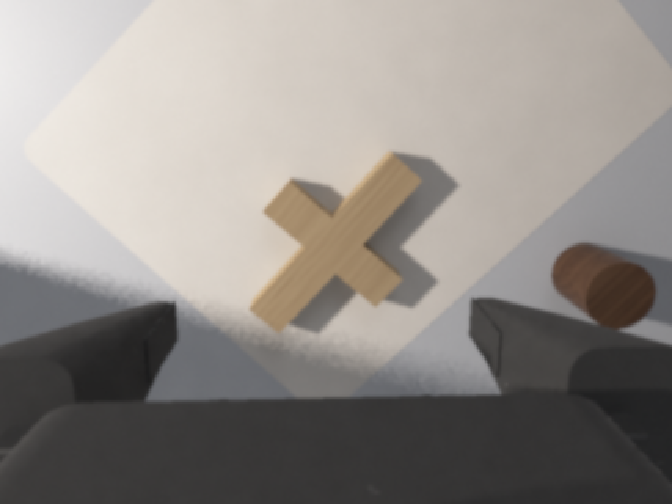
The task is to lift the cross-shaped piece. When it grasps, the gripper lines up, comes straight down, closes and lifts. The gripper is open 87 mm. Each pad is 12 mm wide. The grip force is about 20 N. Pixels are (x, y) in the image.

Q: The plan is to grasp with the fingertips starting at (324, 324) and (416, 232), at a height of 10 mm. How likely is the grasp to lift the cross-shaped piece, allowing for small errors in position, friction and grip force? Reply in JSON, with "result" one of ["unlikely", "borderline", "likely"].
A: {"result": "likely"}
